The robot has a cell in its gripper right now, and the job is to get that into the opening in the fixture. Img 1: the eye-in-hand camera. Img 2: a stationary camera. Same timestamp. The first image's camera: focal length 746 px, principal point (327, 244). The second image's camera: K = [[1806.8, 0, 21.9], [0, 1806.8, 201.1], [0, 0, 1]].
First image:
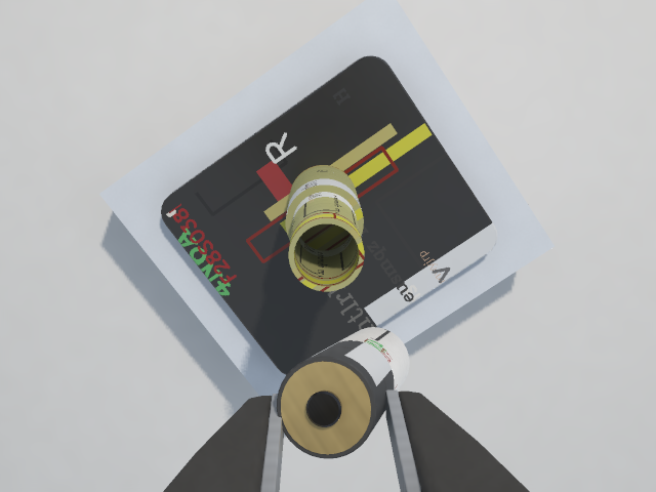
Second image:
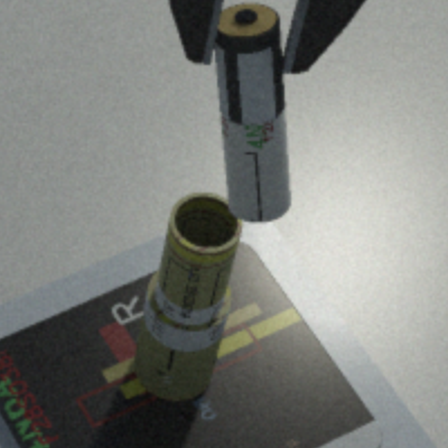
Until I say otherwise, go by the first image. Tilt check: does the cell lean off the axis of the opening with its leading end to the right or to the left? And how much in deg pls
Right, 10°

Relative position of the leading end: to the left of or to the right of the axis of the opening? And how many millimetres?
Right, 7.4 mm

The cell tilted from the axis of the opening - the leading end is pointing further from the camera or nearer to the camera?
Further

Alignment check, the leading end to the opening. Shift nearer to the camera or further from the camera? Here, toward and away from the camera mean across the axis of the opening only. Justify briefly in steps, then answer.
The first image: leading end at (374, 361), opening at (326, 255)
The second image: leading end at (259, 204), opening at (206, 221)
Let g be the gap along the axis, d the offset away from the first image's camera, and s the offset to the right in the first image
s ≈ 7.4 mm
In the first image it looks 22.3 mm out along the axis: 0.27 g + 0.96 d - 0.07 s = 22.3
In the second image it looks 6.5 mm out along the axis: 0.58 g - 0.79 d + 0.2 s = 6.5
Solving: g = 29.7 mm, d = 15.4 mm
Answer: Nearer
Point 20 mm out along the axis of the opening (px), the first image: (328, 280)
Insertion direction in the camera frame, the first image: [-0.02, -0.25, 0.97]
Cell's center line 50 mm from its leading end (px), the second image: (245, 19)
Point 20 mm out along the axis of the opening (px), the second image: (217, 174)
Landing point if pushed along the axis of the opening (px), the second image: (241, 275)
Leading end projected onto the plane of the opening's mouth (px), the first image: (365, 312)

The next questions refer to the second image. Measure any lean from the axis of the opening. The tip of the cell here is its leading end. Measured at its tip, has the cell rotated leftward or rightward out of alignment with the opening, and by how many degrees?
Rightward, 15°

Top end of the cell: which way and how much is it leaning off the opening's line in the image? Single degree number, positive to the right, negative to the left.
-15°
